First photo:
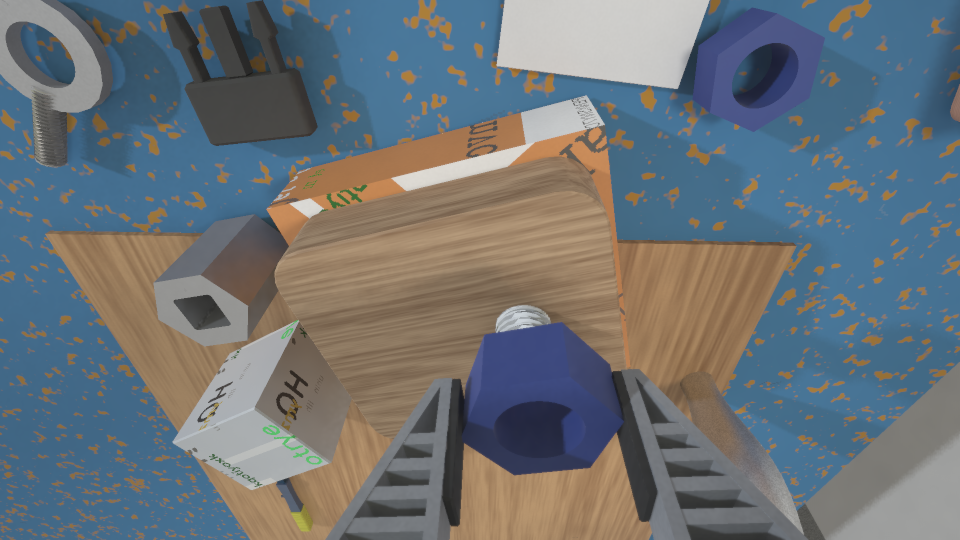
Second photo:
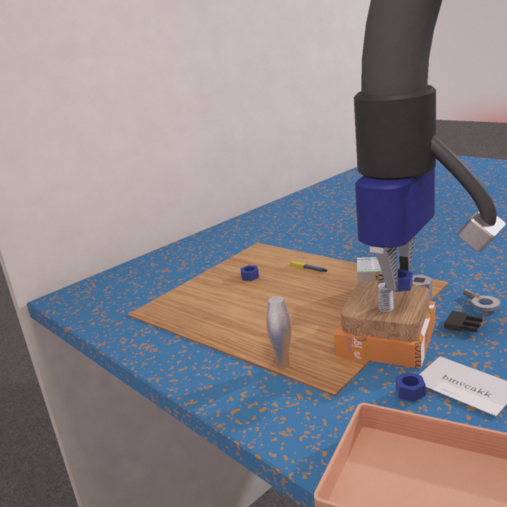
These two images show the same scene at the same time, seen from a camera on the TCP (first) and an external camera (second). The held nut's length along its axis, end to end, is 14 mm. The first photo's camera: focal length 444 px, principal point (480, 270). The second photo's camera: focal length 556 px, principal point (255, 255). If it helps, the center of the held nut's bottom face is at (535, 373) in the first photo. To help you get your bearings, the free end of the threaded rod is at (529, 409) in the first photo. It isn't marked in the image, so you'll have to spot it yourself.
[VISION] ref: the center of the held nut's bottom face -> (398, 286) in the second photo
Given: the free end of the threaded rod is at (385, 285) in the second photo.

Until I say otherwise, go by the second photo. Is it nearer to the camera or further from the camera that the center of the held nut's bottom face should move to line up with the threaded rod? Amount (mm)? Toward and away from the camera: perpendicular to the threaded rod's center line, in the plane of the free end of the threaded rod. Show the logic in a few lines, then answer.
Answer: The second photo: leading end at (398, 286), threaded rod at (385, 285)
The first photo: leading end at (535, 373), threaded rod at (529, 409)
Let g be the gap along the axis, d the offset away from the second photo's camera, and s the offset to the right in the second photo
s ≈ 13.7 mm
In the second photo it looks -0.9 mm out along the axis: 0.89 g + 0.45 d - 0.01 s = -0.9
In the first photo it looks 1.7 mm across the axis (right is positive): -0.93 d - 0.36 s = 1.7
Solving: g = 2.7 mm, d = -7.1 mm
=> 7.1 mm further

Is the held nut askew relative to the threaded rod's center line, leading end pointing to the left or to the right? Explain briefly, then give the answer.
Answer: Leading end at (398, 286)
10 mm back along its center line: (399, 277)
If it were straight, that would be at (398, 277)
The difference has a component of 0.4 px to the right
At about 0.99 px/mm, that's 0.4 / 0.99 = 0.4 mm
Its tail end leans asin(0.4 / 10) = 2° that way, so its leading end points to the left
=> left

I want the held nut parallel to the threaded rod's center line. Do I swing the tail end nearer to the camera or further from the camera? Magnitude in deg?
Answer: 1° nearer

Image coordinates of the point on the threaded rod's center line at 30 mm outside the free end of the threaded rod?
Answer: (384, 259)

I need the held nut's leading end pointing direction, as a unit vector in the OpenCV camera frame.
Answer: [0.07, 0.92, 0.39]

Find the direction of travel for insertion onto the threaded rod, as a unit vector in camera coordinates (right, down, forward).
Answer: [0.11, 0.91, 0.39]

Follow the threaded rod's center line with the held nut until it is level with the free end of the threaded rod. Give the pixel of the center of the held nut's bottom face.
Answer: (398, 288)

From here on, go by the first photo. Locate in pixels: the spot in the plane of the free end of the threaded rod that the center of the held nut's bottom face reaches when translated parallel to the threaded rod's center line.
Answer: (534, 363)

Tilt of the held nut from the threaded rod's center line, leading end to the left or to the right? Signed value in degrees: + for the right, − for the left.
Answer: 2

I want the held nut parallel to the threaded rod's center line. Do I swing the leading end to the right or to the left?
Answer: left
